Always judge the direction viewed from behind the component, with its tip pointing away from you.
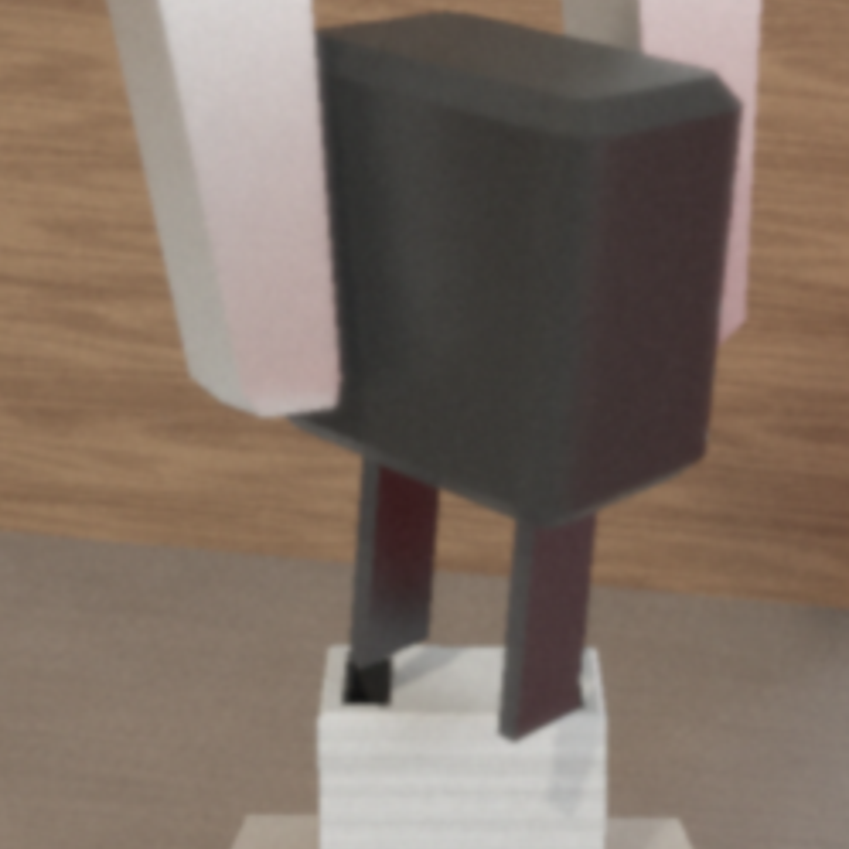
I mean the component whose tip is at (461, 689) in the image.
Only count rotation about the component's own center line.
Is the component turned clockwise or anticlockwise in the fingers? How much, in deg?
Anticlockwise, 23°
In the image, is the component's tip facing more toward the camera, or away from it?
Away
